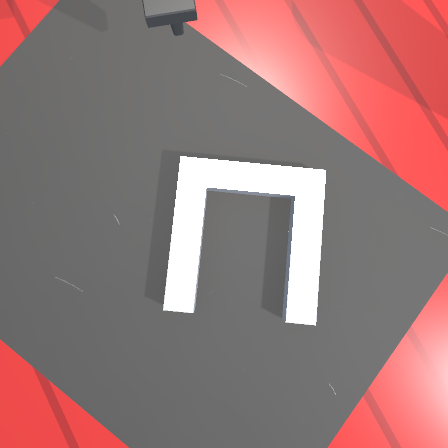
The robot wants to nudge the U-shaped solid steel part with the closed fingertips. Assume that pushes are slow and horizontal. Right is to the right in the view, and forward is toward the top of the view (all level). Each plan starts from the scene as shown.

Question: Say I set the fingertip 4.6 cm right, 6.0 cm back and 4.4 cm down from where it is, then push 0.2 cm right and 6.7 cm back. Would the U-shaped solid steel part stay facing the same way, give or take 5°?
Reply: Yes.

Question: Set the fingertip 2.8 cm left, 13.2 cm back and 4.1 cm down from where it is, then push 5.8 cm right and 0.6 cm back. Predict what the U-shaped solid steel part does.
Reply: It slides, and turns counterclockwise by about 10° (seen from above).

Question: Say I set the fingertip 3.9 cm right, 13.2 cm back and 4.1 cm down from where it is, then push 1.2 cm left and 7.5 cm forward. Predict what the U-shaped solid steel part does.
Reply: It slides, and turns clockwise by about 10° (seen from above).

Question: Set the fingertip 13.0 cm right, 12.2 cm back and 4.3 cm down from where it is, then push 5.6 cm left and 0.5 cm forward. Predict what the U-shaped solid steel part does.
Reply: It slides, and turns counterclockwise by about 10° (seen from above).

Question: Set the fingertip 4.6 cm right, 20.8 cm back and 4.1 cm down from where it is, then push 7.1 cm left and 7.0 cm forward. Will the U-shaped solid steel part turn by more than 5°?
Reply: Yes

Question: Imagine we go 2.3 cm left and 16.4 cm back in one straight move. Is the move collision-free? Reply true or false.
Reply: true

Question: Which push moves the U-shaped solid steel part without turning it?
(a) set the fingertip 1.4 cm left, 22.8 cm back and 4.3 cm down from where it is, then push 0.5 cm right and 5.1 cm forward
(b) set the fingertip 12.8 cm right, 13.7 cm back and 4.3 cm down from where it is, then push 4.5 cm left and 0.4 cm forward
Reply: (b)
